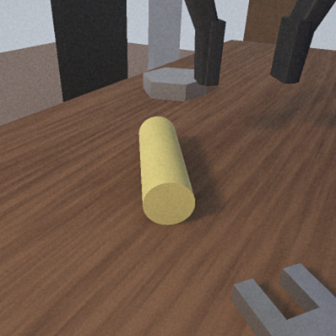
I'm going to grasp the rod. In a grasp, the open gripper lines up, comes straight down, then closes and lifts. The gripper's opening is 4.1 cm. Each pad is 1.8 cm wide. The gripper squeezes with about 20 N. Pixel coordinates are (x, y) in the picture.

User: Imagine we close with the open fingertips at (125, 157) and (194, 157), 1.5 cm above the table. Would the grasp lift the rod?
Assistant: Yes
